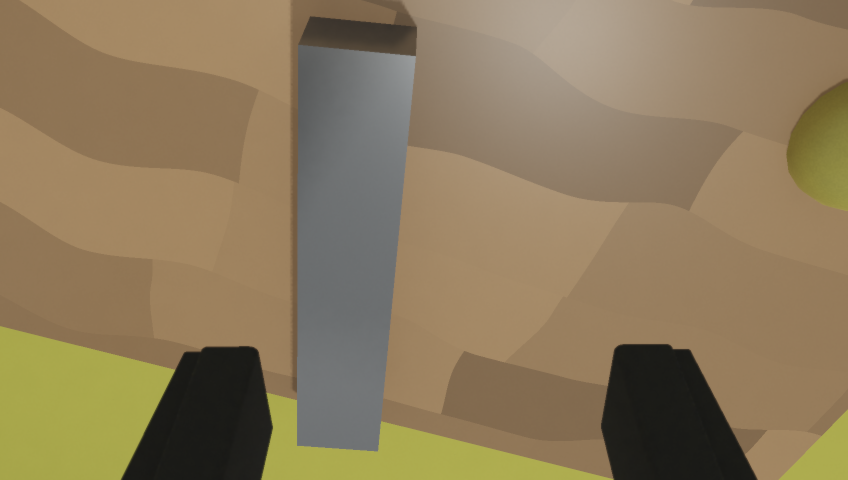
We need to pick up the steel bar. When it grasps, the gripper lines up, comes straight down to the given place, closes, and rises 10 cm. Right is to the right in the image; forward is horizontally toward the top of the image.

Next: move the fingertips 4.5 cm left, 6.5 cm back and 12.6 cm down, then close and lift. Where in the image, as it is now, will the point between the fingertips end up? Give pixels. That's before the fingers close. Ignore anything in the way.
(304, 258)

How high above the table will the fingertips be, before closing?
1.0 cm

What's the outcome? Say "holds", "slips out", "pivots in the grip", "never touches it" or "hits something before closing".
hits something before closing

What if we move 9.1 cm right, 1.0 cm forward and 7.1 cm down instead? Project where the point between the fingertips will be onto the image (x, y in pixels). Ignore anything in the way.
(822, 141)
